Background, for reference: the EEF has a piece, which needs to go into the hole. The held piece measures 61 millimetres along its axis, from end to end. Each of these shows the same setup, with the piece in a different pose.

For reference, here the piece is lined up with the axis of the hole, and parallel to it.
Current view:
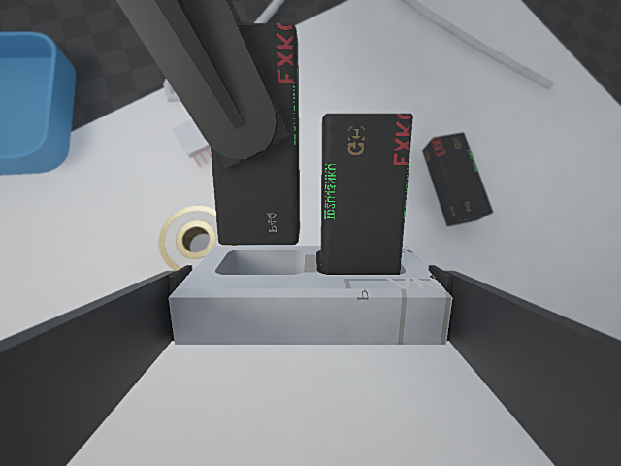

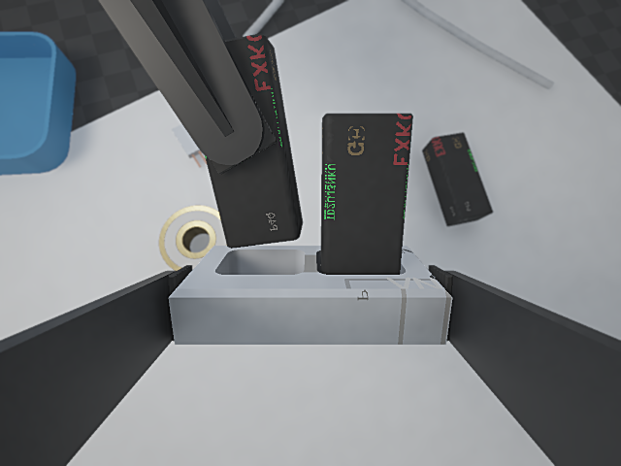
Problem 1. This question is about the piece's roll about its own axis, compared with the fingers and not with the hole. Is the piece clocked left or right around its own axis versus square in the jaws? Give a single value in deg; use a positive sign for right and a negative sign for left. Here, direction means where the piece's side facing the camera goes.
0

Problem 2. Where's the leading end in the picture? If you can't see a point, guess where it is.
(267, 235)

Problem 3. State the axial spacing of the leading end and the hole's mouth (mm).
7.3

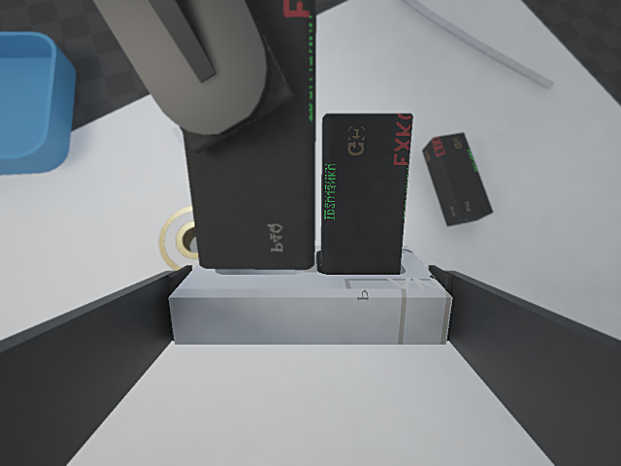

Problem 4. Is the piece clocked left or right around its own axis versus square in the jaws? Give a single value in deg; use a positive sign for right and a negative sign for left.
7

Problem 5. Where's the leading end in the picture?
(262, 252)

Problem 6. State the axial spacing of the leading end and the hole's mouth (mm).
14.8

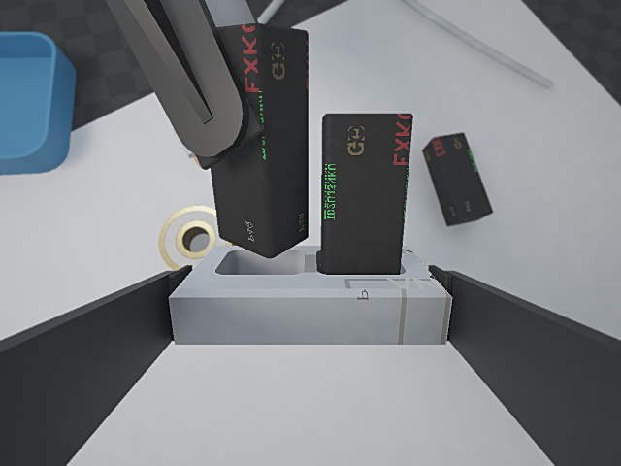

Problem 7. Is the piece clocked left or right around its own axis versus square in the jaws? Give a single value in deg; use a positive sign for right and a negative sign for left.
-17

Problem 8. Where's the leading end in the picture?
(264, 237)

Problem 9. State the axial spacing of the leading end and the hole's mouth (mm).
8.2

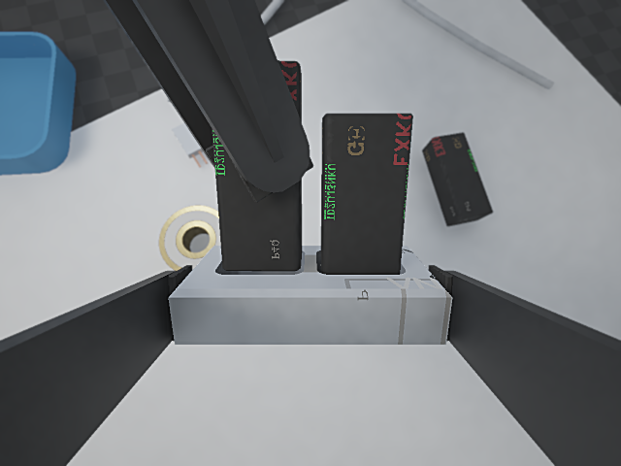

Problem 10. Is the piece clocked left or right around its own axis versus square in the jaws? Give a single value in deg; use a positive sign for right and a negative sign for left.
-28

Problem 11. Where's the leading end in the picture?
(265, 260)

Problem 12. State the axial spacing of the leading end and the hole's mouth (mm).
0.2

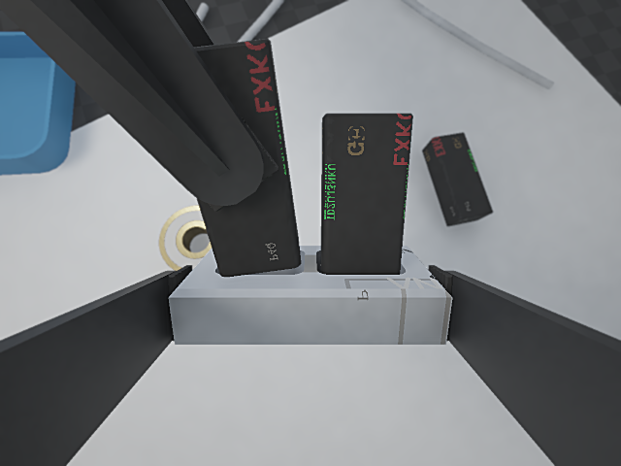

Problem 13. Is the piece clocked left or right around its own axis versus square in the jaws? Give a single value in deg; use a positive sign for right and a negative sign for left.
0

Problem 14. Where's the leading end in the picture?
(262, 255)

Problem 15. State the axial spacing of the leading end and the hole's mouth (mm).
3.8
